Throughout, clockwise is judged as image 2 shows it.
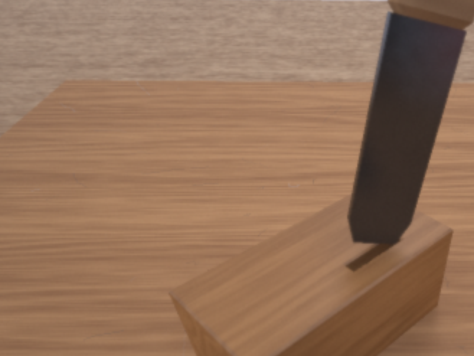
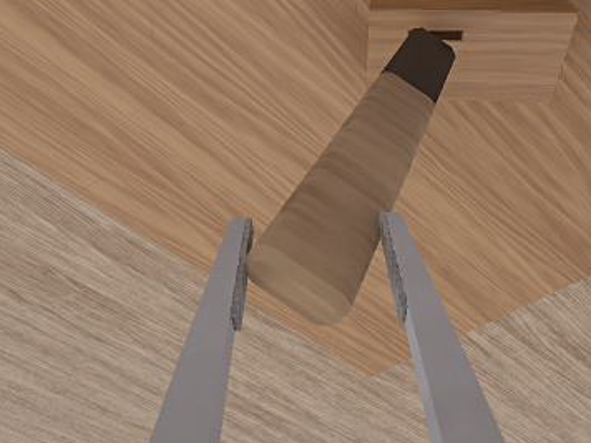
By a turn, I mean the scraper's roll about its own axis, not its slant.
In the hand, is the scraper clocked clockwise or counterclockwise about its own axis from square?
Clockwise
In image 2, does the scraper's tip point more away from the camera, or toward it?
Away
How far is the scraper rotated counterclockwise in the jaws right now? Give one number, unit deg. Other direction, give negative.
-28
